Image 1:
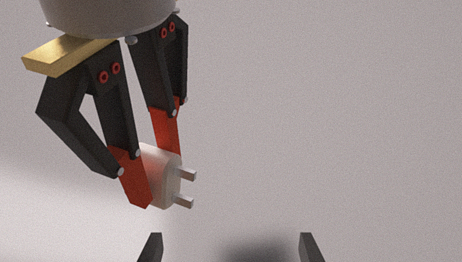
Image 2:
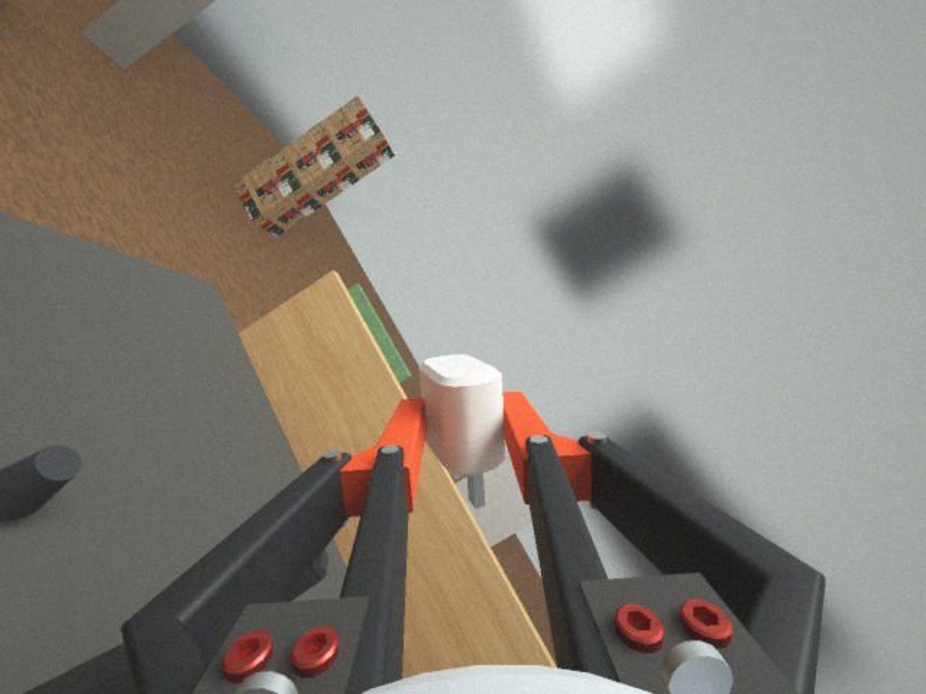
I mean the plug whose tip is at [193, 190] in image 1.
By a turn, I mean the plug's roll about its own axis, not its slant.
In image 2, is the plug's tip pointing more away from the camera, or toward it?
away

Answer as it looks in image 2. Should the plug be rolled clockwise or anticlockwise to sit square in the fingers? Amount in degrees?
20 degrees clockwise

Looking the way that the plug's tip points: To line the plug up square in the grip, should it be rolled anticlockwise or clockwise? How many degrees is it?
20 degrees clockwise

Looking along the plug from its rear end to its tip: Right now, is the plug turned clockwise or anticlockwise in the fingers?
anticlockwise
